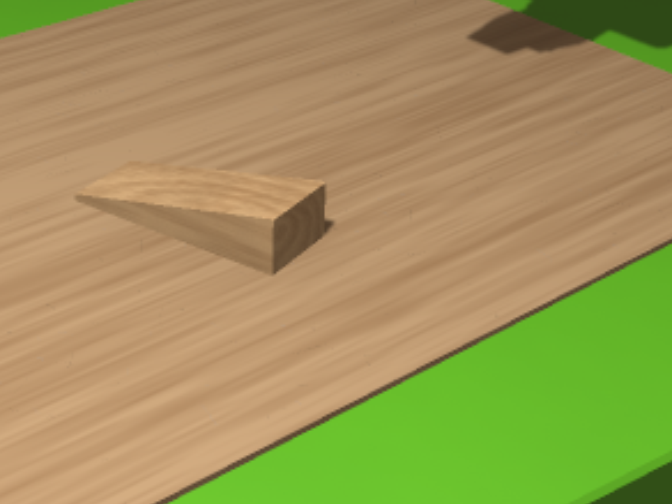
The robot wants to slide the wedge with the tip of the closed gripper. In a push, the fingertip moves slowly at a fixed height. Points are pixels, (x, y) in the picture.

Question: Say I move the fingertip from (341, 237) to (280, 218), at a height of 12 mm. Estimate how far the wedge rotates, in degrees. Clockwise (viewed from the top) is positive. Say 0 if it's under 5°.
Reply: 0
